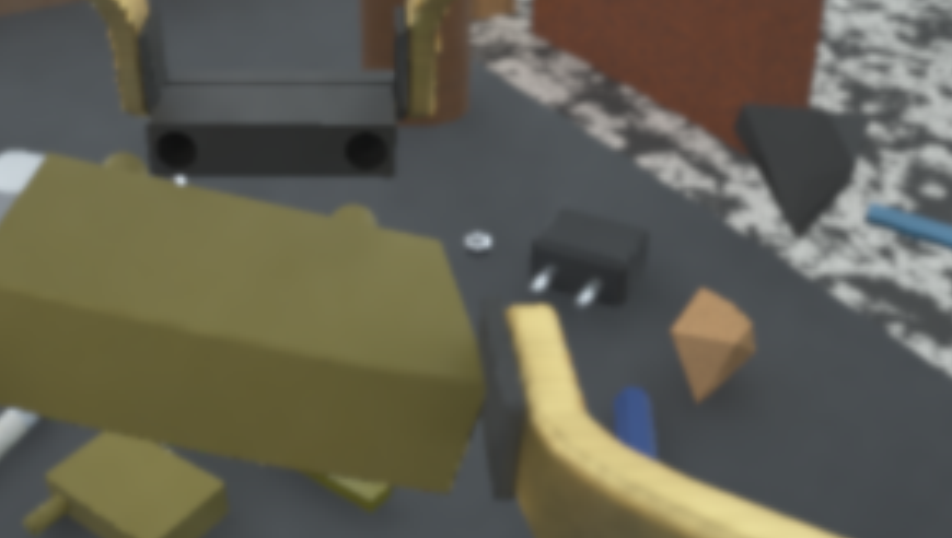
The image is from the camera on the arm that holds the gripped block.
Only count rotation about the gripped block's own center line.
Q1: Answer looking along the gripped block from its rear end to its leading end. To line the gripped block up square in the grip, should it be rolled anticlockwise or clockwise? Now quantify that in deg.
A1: 15° anticlockwise
